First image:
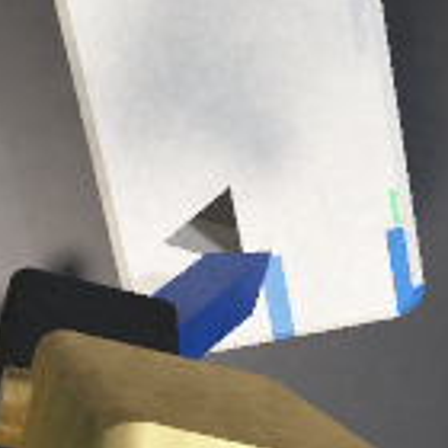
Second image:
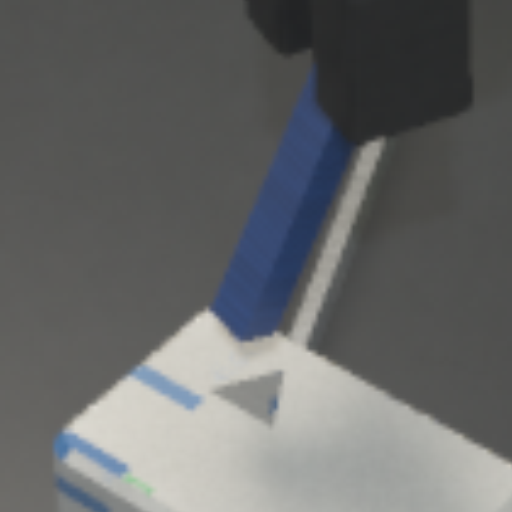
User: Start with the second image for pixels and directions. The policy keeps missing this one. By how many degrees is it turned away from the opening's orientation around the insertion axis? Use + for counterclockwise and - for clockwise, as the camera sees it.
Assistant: -28°

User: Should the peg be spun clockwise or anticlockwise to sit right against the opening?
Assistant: anticlockwise

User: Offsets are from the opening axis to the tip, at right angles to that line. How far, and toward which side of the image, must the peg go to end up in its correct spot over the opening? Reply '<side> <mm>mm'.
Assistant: right 1.7mm

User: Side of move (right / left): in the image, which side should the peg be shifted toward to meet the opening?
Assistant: Right

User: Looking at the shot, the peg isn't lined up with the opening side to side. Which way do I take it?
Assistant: Right

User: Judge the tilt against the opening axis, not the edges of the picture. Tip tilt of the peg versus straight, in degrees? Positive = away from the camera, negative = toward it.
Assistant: -24°

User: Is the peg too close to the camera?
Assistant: Yes.

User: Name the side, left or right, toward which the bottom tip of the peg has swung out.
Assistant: left

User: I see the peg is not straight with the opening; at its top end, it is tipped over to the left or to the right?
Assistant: It is tipped to the right.

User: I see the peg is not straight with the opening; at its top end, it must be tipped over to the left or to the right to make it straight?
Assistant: It must be tipped to the left.
